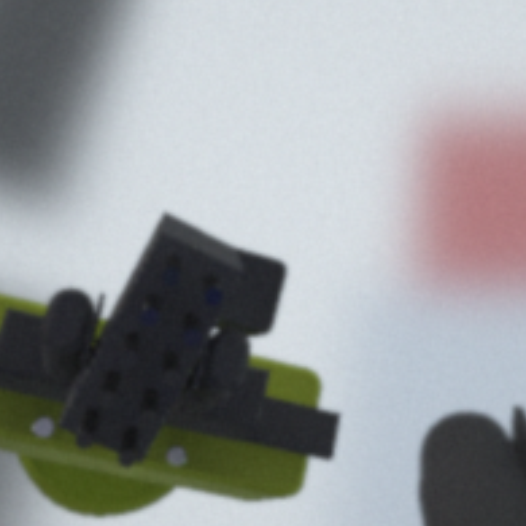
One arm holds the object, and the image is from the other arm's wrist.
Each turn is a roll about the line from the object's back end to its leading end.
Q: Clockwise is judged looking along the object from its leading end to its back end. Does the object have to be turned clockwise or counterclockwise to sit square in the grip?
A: Counterclockwise
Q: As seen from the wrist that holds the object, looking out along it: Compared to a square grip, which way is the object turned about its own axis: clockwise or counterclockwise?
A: Counterclockwise
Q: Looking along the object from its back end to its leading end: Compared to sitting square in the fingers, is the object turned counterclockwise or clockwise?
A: Counterclockwise
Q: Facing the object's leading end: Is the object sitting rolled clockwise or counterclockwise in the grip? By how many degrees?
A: Clockwise, 12 degrees
